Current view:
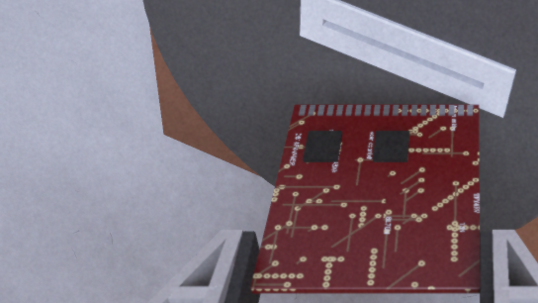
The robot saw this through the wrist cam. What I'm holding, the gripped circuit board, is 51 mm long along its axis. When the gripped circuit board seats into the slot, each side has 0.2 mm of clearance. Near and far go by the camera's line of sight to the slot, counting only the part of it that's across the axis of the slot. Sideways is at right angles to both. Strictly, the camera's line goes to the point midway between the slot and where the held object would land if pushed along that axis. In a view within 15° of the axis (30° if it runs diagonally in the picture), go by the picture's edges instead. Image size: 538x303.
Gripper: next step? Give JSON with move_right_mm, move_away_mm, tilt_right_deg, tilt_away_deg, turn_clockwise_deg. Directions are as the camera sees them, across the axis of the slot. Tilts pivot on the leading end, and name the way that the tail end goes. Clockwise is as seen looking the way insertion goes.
{"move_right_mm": -4.4, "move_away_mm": -2.0, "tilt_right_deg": -18, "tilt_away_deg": 12, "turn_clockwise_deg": 10}
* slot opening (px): [401, 53]
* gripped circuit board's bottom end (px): [387, 106]
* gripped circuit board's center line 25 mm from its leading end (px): [377, 187]
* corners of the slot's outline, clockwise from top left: [322, 18], [484, 83], [482, 89], [322, 25]
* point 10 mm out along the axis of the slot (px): [382, 79]
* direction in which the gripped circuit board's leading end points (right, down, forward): [0.00, -0.67, 0.74]
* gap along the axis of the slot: 13.7 mm
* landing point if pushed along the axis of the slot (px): [413, 70]
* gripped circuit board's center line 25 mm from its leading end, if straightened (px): [331, 181]
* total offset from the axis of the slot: 4.8 mm
